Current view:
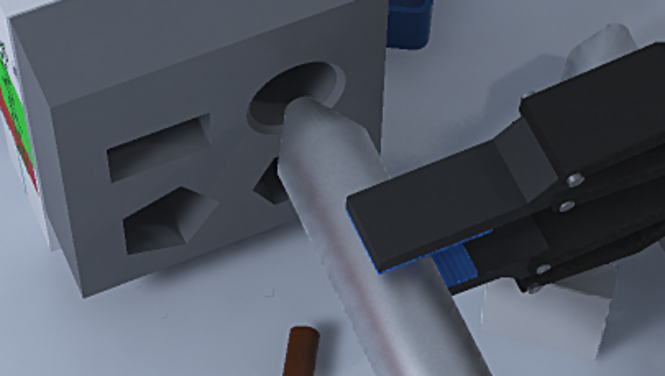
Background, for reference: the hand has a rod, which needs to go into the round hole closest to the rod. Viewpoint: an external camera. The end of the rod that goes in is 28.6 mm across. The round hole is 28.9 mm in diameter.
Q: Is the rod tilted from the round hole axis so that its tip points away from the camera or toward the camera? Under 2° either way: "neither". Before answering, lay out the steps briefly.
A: If it were straight, the rod would be seen about 58° from end-on
It's seen about 65° from end-on
Its back end leans 65 - 58 = 7° away from the camera, so its tip points toward the camera
Answer: toward
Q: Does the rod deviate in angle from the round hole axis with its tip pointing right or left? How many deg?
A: right, 2°
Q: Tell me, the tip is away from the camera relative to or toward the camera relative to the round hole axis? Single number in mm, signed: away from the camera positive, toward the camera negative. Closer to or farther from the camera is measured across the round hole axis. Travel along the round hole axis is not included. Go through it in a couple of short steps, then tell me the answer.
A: Tip at (298, 104), round hole at (296, 98)
Gap along the axis ≈ 9.5 mm
Pushed straight in, it lands at (285, 81)
Its miss has a component of 20.7 px toward the camera
Scale that way ≈ 1.81 px/mm
Offset = 20.7 / 1.81 = 11.4 mm
Answer: -11.4
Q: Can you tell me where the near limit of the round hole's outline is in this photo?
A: (283, 75)
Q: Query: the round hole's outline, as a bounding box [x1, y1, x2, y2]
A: [252, 66, 339, 130]
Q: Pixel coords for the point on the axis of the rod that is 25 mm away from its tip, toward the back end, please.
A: (333, 174)
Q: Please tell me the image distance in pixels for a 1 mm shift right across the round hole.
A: 3.3
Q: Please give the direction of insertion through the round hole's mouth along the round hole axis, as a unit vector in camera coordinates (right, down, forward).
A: [-0.38, -0.72, 0.58]
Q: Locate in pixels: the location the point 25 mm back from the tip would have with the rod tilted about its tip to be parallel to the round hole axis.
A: (334, 169)
